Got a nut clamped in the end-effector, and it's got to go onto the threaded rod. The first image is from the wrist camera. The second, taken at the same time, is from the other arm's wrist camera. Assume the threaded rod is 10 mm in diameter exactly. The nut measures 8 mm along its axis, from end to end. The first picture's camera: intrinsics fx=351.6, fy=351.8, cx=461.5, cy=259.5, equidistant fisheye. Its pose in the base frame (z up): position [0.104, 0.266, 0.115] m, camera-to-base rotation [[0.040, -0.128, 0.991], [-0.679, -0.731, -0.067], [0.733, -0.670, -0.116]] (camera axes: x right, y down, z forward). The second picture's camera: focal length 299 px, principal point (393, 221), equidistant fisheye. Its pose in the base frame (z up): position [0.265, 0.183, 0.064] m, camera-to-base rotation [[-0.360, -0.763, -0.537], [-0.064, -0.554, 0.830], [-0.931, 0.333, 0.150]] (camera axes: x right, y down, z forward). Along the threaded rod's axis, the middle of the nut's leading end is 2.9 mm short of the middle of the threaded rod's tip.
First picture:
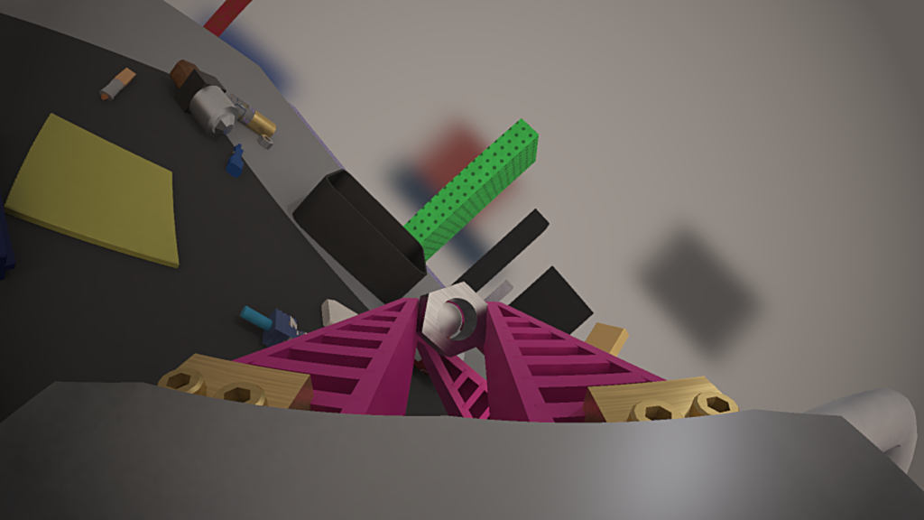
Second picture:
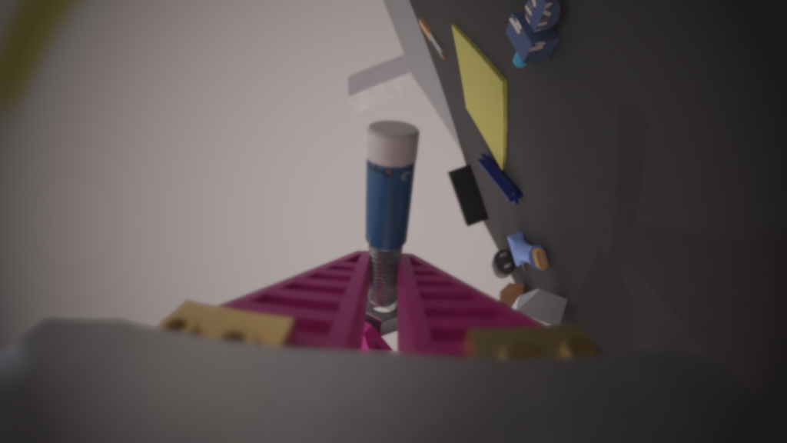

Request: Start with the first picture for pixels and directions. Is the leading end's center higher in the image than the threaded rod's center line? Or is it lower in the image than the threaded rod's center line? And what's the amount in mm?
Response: 0 mm

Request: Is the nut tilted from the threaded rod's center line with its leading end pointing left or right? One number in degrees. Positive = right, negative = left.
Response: -7

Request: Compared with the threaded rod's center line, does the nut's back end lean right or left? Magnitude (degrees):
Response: right, 7°

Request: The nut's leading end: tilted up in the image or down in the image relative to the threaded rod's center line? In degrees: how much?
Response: up, 1°

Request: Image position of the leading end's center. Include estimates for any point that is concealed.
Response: (446, 319)

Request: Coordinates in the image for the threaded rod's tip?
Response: (445, 319)

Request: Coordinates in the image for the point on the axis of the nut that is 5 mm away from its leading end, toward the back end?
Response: (452, 319)

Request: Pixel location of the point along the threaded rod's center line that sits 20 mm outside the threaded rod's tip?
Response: (463, 317)

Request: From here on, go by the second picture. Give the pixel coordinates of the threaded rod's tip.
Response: (382, 296)

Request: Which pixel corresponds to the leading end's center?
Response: (383, 301)

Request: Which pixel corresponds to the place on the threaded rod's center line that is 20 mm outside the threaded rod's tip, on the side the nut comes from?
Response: (380, 328)

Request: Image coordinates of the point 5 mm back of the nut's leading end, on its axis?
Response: (381, 311)

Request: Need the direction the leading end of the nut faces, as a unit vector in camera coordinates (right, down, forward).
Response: [0.14, -0.86, -0.49]

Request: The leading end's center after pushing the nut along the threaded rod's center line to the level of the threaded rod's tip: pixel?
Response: (383, 295)

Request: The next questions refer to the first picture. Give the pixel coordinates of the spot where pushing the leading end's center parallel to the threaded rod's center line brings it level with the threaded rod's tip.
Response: (443, 319)
